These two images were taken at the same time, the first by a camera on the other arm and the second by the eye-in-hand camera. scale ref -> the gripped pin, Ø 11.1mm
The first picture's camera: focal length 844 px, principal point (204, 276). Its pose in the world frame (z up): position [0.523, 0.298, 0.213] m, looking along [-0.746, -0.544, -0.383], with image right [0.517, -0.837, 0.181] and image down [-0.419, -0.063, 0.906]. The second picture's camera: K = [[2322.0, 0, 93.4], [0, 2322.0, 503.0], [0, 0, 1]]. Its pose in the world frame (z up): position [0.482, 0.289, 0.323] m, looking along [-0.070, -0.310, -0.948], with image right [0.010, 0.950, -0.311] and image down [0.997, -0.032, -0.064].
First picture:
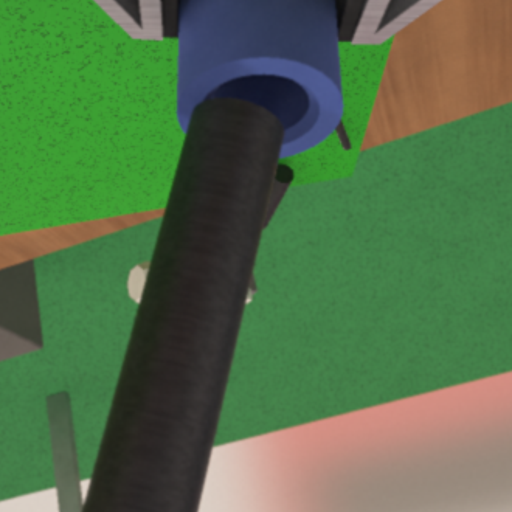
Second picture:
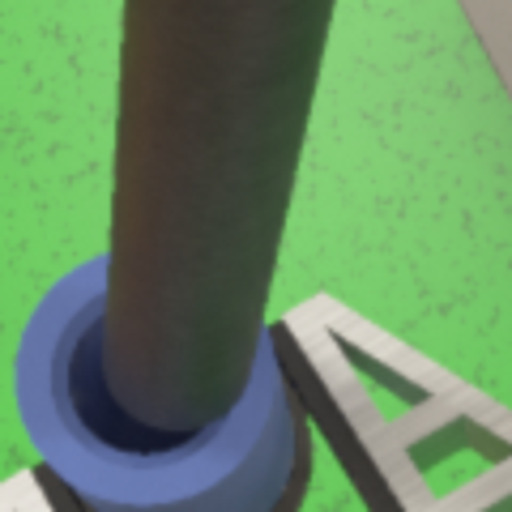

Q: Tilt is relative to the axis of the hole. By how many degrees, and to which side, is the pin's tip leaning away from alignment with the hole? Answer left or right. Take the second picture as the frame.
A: 8.0 degrees, left
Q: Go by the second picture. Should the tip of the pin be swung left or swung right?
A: It should be swung right.
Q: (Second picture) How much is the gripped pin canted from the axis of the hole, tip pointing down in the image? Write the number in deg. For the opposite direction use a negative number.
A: 11.2
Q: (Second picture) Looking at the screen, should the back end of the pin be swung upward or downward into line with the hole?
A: downward
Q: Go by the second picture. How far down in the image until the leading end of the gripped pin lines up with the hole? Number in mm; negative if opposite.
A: 0.6
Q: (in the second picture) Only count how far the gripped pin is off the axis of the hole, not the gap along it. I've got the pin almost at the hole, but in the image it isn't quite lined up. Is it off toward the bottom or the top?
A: top
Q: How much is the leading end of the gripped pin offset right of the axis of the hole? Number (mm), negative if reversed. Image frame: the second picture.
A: 2.7
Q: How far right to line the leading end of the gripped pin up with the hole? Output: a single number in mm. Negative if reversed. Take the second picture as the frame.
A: -2.7
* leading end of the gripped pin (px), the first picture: (237, 125)
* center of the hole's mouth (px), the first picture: (259, 113)
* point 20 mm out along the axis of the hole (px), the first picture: (263, 264)
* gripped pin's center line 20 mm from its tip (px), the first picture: (197, 283)
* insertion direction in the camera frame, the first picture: [0.01, -0.90, 0.44]
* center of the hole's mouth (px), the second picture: (144, 374)
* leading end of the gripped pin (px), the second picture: (177, 360)
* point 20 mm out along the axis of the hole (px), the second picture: (113, 322)
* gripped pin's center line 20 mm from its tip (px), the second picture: (193, 247)
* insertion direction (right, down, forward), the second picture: [0.12, 0.12, 0.99]
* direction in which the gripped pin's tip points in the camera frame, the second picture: [-0.02, 0.31, 0.95]
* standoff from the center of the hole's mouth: 2.4 mm
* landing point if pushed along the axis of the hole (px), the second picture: (180, 365)
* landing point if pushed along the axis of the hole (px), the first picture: (237, 108)
